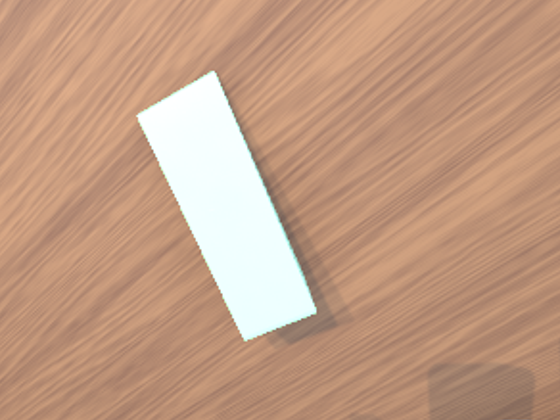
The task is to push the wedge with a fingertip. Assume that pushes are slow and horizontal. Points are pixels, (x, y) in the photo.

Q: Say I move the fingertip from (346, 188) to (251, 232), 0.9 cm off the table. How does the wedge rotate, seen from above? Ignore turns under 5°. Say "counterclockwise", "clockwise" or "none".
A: none
